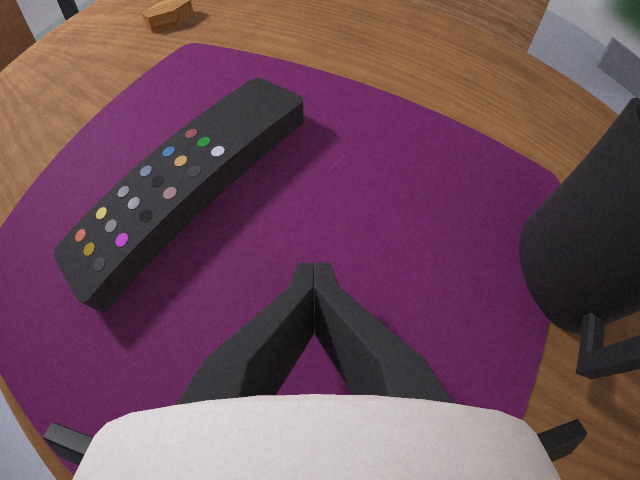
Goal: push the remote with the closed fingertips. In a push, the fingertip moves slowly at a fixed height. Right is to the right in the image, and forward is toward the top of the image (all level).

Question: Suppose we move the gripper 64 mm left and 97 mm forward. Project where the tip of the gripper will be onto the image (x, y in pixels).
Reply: (206, 122)

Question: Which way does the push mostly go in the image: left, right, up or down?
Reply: up

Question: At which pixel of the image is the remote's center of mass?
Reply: (180, 176)

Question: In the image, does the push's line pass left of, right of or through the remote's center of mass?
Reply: Right of it

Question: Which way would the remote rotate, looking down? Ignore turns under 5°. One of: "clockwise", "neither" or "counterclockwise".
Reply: counterclockwise
